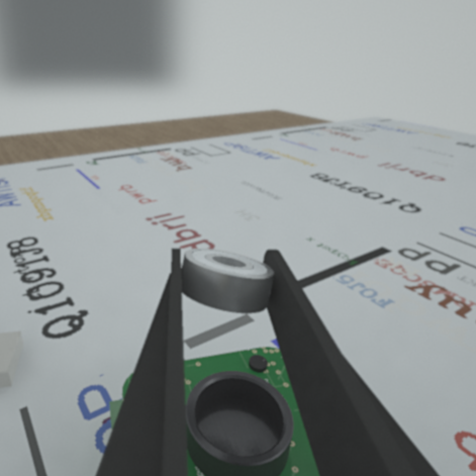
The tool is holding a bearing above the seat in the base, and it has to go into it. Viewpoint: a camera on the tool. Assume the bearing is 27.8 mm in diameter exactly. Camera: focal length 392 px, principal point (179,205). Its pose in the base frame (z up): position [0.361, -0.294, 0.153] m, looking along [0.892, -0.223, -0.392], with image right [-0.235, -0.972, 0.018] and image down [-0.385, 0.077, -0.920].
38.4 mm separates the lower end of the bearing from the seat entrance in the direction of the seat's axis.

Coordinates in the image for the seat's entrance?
(238,411)
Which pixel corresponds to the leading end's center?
(222,294)
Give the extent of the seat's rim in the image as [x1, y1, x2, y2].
[195, 376, 283, 454]
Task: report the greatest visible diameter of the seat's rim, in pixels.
92 px
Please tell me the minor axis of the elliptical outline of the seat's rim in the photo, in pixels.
75 px
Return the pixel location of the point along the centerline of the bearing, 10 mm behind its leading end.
(228,263)
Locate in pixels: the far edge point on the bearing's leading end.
(223,281)
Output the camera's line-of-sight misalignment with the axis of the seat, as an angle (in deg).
40°
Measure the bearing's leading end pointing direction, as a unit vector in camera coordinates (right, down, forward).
[-0.18, 0.98, 0.12]
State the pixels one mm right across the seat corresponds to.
3.2
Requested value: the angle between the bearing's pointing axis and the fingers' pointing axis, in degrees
104°
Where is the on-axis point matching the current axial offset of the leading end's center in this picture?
(249,315)
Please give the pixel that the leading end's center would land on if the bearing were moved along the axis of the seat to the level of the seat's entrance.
(215,385)
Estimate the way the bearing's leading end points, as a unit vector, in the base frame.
[-0.22, 0.23, -0.95]
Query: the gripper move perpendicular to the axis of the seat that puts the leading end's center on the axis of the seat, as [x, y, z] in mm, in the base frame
[-11.3, -4.1, 0.0]
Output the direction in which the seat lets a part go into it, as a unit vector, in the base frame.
[0.00, 0.00, -1.00]
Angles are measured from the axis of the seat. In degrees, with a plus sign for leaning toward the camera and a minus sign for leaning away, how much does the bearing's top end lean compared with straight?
-17°
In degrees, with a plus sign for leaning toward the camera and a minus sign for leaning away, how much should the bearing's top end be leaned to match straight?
+17°
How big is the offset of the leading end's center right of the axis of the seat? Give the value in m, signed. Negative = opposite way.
-0.0084
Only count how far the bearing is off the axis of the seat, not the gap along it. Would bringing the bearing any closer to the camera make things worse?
No
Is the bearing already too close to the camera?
No
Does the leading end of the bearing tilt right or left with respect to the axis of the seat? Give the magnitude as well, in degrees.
left, 7°
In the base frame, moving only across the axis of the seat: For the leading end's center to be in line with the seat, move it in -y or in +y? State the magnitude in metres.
-y, 0.0041 m
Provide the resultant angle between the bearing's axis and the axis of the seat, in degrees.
19°
